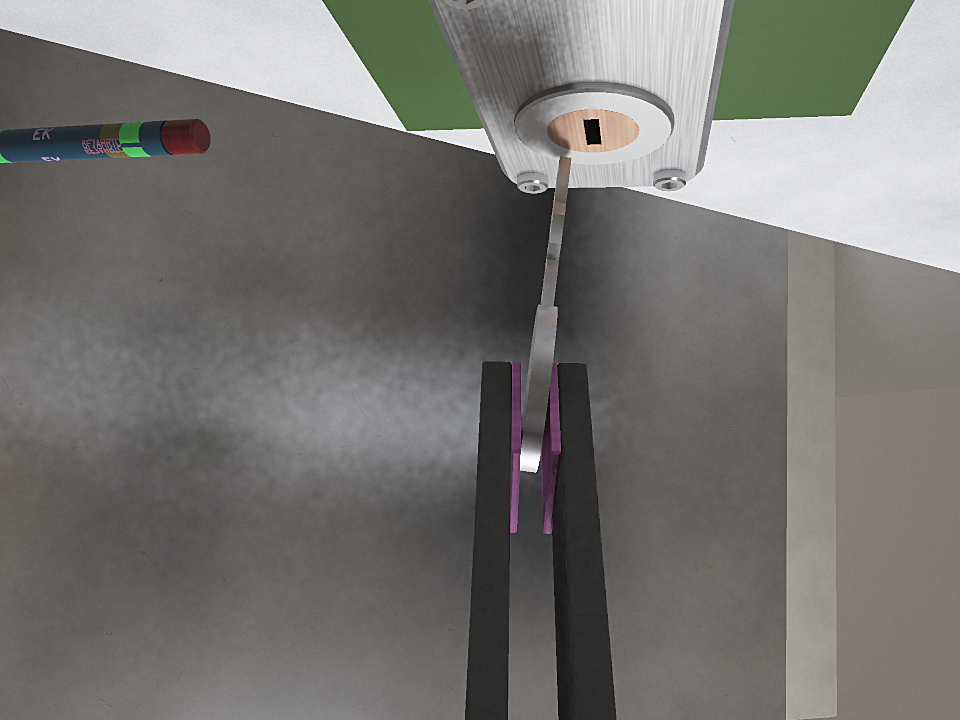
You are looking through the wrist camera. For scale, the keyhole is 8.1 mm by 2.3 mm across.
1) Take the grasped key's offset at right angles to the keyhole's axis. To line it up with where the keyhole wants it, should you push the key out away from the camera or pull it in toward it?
Pull in
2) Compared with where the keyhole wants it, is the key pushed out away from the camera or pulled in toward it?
Pushed out
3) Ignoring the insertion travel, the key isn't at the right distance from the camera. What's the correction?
Bring it closer to the camera.
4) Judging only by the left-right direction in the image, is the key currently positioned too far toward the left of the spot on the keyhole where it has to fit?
Yes
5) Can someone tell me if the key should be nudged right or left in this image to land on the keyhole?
It should be nudged right.
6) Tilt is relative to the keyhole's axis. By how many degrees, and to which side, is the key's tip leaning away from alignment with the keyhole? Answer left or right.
4 degrees, right
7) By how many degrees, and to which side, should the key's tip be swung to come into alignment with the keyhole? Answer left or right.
4 degrees, left
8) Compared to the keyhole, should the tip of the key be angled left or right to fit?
Left.
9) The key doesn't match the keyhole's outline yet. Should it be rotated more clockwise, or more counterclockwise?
It should be rotated more counterclockwise.
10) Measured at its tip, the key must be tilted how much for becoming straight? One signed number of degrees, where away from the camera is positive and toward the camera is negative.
+6°
